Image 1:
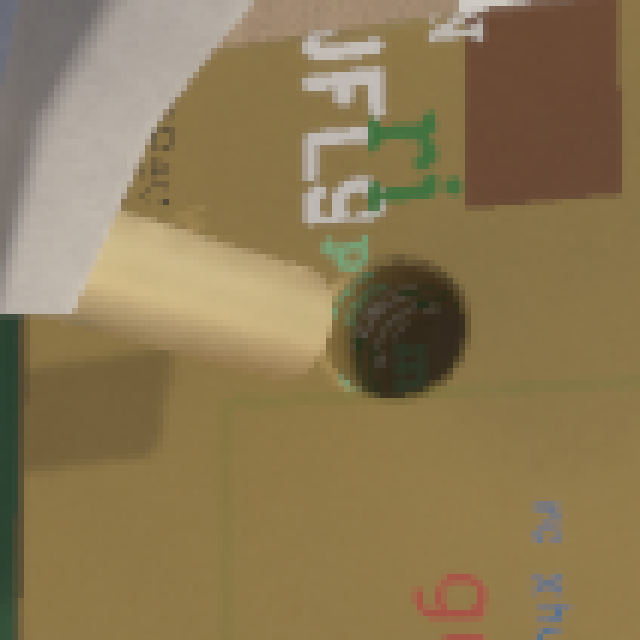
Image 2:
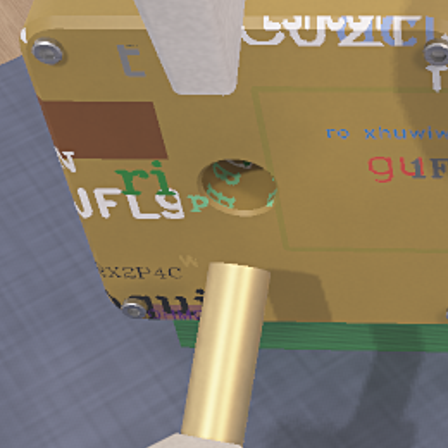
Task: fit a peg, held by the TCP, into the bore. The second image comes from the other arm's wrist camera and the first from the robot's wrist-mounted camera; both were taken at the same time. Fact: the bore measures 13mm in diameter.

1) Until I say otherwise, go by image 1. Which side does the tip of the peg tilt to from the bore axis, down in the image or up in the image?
Down

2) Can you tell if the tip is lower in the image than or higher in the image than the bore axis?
Lower
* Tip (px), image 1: (292, 324)
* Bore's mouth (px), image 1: (391, 329)
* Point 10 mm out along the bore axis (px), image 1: (364, 309)
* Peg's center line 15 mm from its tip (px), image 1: (159, 286)
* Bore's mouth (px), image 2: (238, 188)
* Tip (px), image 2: (240, 268)
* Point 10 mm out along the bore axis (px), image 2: (228, 231)
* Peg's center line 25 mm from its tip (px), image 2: (215, 415)
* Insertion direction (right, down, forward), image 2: [0.05, -0.73, 0.68]
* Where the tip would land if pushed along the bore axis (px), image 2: (252, 209)
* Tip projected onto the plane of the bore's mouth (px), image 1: (332, 350)

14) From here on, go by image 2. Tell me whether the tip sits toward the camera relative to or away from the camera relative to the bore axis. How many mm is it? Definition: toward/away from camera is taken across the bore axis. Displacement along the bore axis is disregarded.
Away, 4.8 mm

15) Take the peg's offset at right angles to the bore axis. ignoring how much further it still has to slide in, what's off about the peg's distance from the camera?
it's too far
